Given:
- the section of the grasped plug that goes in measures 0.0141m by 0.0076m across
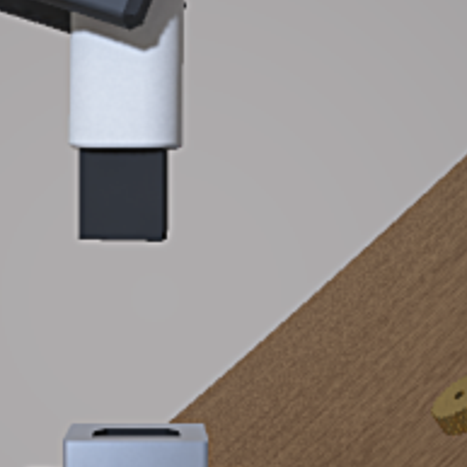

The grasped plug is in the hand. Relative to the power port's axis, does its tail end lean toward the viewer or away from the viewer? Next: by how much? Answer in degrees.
Toward, 7°
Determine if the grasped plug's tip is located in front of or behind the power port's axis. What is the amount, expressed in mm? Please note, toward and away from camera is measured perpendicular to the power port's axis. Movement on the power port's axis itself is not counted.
Hard to tell from this view: probably between 6 mm in front and 4 mm behind. I'd look again from closer, or from another side.
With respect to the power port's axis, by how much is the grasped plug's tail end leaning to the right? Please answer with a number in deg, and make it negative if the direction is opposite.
+1
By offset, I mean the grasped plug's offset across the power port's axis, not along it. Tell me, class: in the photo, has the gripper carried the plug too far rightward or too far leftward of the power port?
It has carried it too far leftward.
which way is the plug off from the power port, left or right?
left
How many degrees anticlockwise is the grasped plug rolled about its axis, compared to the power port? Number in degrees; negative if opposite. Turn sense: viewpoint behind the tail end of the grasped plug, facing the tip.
-11
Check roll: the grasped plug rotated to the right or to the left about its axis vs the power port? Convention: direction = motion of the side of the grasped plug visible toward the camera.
Left
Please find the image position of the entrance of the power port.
(136, 432)
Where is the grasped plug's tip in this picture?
(125, 239)
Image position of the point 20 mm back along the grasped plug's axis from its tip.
(126, 119)
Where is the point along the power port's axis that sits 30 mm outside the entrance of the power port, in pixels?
(136, 254)
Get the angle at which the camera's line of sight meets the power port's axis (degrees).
79°
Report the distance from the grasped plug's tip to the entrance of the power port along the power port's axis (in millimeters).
33 mm
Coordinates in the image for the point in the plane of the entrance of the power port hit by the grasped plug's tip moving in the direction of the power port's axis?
(125, 432)
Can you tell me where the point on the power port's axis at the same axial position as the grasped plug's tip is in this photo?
(136, 239)
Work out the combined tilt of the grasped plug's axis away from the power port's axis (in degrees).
7°
